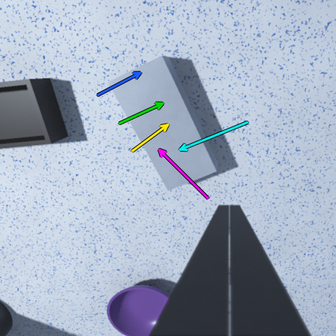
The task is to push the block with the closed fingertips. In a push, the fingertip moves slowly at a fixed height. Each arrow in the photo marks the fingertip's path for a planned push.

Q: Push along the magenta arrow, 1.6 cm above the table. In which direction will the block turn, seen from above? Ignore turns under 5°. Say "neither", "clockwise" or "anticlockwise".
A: clockwise
